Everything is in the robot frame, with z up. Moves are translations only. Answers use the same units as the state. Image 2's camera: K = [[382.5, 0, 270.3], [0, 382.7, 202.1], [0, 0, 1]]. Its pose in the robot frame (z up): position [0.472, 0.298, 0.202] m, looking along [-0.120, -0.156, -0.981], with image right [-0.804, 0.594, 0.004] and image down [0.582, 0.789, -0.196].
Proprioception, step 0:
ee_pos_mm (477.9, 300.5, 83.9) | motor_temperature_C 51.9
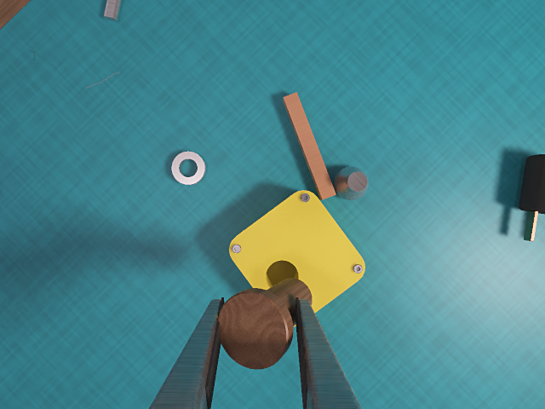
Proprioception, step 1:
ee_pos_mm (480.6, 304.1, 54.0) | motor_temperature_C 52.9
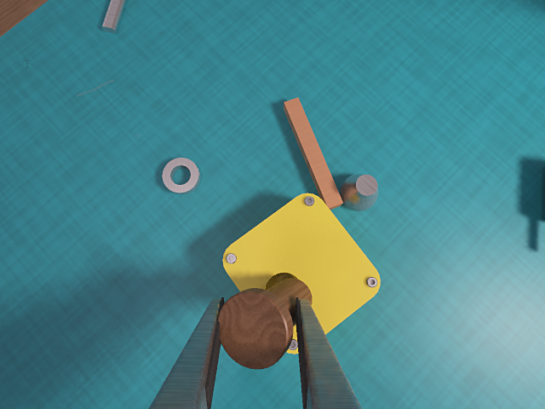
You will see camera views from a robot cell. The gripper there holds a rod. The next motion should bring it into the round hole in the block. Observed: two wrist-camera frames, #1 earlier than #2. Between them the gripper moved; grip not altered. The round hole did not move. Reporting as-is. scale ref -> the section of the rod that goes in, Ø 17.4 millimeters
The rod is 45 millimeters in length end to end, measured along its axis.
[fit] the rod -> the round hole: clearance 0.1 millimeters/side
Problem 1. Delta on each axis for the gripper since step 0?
(2.7, 3.6, -29.9)
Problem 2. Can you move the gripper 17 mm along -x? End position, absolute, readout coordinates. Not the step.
(463.6, 304.1, 54.0)
